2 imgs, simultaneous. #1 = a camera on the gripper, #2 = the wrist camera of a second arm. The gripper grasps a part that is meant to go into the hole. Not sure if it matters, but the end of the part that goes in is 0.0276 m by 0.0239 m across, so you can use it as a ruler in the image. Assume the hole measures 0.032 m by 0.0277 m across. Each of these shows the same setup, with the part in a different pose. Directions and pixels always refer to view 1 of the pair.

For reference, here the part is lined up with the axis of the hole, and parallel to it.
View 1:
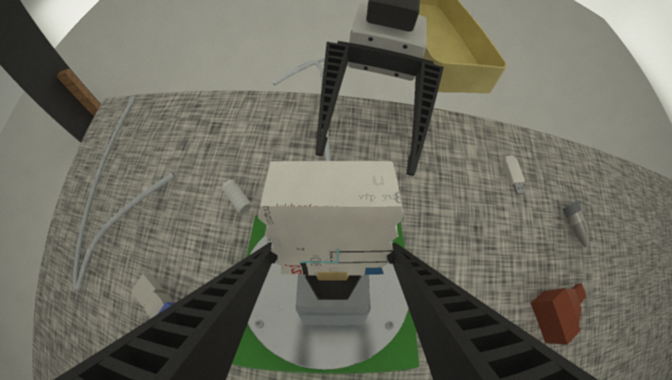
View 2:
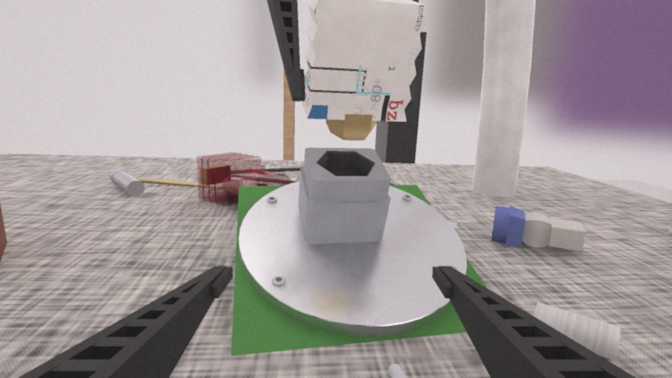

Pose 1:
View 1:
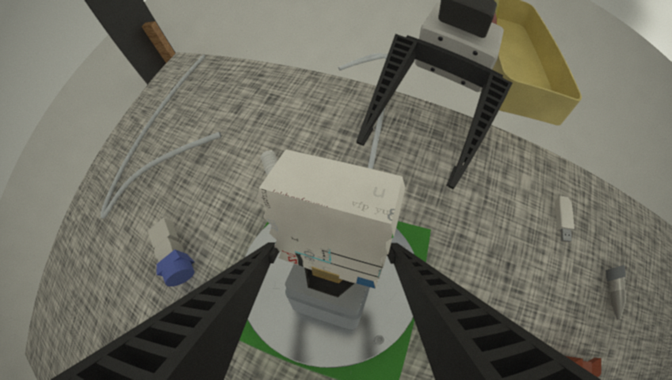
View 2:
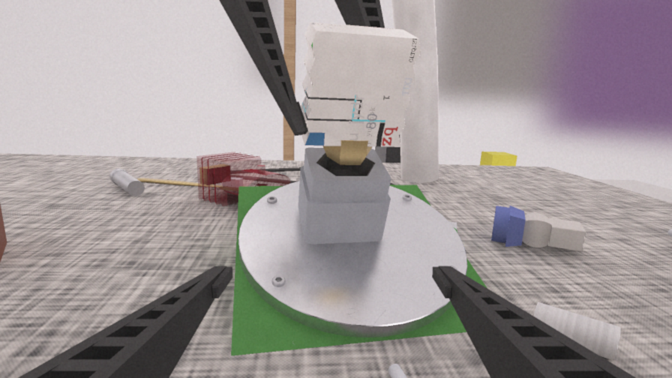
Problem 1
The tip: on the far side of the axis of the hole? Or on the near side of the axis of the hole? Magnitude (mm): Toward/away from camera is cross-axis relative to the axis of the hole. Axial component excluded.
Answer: far side, 1 mm
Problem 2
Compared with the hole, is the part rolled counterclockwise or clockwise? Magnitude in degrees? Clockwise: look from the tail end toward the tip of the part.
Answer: 0 degrees
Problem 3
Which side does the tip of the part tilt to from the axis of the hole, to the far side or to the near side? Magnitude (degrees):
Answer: 0 degrees
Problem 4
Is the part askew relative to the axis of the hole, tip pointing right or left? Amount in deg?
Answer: 0 degrees

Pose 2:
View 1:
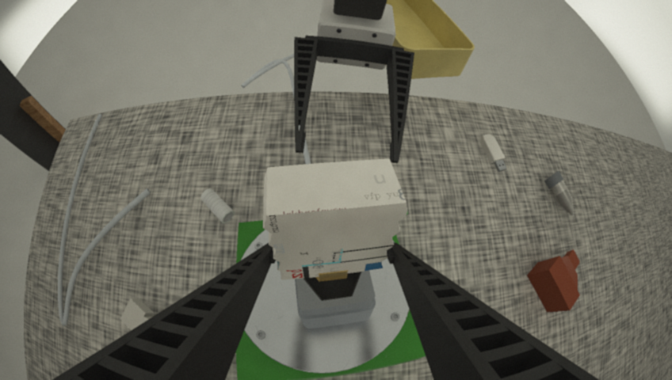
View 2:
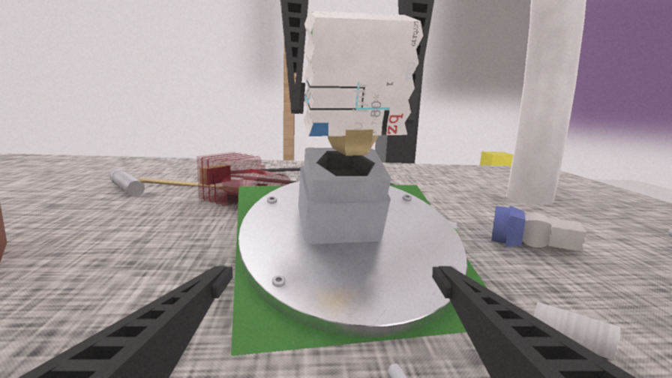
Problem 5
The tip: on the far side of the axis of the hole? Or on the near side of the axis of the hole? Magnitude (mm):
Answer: far side, 2 mm
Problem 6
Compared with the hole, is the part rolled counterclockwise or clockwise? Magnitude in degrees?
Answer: 0 degrees
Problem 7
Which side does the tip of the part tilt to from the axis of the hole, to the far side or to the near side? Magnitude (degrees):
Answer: far side, 1 degree
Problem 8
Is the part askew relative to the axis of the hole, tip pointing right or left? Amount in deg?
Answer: left, 3 degrees

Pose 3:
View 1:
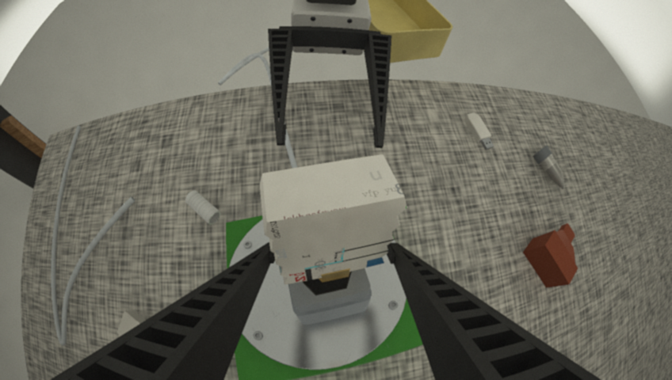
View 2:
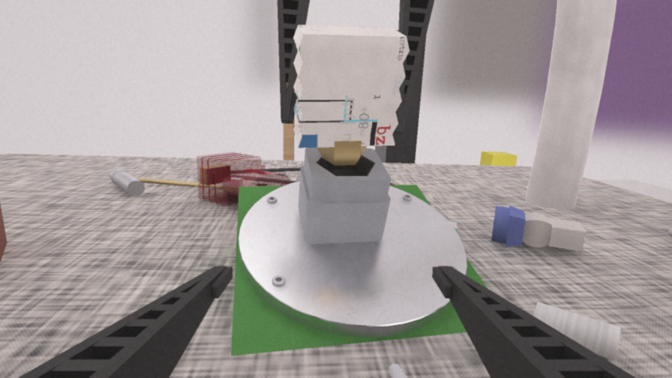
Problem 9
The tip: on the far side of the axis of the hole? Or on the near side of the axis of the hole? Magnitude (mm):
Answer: far side, 1 mm
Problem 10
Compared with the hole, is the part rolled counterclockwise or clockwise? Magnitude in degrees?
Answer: 0 degrees
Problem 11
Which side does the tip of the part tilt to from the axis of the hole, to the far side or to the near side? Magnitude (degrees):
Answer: 0 degrees
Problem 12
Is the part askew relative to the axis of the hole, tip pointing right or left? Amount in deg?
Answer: left, 3 degrees
